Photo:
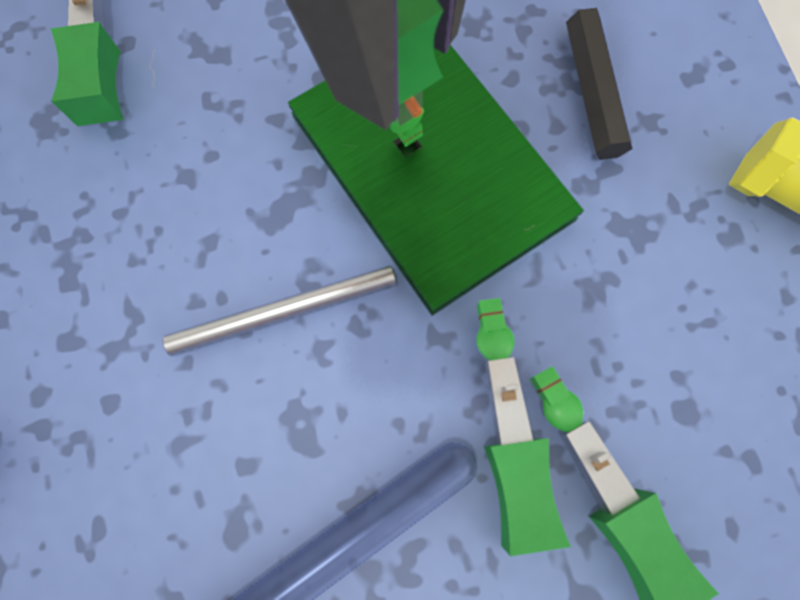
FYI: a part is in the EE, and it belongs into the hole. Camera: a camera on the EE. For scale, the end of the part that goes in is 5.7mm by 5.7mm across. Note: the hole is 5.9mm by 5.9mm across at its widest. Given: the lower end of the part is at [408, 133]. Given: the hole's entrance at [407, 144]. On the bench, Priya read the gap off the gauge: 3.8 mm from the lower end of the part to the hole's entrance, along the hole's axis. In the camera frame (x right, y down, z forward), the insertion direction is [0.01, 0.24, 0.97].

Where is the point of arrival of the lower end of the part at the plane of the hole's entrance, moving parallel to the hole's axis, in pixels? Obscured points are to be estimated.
[408, 140]
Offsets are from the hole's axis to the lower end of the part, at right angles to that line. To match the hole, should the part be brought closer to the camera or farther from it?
Closer
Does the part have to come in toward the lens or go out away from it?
in
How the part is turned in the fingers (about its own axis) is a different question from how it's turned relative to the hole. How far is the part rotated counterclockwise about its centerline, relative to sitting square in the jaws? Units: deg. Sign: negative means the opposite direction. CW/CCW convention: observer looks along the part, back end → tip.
-25
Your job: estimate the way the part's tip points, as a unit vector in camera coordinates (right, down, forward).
[0.08, 0.07, 0.99]
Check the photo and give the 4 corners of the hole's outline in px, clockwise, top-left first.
[393, 141], [410, 131], [422, 146], [404, 156]
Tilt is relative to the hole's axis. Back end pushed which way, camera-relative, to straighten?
Away from the camera.
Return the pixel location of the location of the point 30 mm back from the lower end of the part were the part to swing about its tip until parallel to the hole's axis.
[410, 63]
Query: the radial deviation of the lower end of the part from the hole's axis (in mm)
1.3 mm
